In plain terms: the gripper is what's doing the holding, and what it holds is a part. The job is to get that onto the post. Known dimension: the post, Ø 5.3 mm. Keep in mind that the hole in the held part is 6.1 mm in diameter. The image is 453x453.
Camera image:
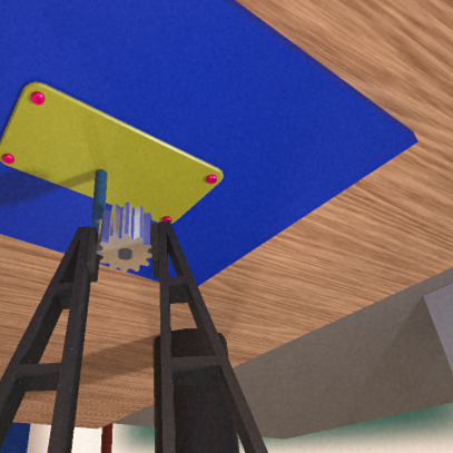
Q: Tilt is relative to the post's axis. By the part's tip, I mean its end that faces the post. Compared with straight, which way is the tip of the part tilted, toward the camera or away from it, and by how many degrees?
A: Away from the camera, 10°
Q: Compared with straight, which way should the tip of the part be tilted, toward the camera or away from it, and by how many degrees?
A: Toward the camera, 10°
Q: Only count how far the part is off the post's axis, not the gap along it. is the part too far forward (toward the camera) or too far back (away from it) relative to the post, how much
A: too far forward, 13 mm
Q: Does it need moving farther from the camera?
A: Yes.
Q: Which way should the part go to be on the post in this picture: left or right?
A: left
